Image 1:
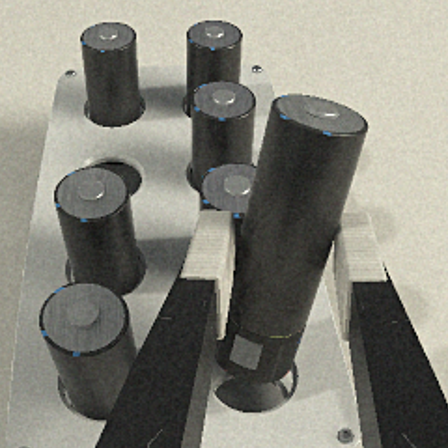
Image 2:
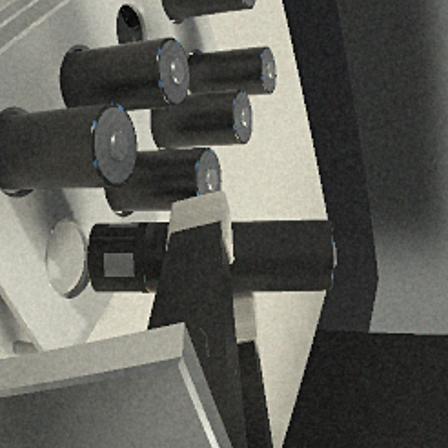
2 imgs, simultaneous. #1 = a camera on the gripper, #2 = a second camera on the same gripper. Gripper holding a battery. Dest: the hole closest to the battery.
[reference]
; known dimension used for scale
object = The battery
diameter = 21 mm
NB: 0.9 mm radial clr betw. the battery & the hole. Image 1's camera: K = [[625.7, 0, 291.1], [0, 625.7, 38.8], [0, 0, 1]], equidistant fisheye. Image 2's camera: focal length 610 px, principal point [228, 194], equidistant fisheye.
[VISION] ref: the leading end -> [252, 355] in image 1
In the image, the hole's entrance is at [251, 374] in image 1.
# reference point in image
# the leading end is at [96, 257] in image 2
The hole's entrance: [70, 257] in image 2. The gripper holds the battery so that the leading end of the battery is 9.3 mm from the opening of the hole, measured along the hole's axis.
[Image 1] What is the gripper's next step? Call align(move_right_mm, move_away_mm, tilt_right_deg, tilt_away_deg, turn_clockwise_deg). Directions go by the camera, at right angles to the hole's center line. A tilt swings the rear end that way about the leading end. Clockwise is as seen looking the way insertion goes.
align(0.1, -0.8, -8, -18, 0)
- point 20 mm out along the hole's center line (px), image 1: [254, 337]
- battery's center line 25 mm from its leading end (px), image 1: [273, 283]
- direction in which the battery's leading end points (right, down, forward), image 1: [-0.23, 0.94, 0.24]
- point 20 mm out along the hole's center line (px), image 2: [124, 260]
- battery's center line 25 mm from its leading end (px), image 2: [177, 257]
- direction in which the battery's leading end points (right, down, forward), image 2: [-1.00, 0.02, 0.06]
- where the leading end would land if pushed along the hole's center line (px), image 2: [72, 256]
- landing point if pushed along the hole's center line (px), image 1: [251, 371]
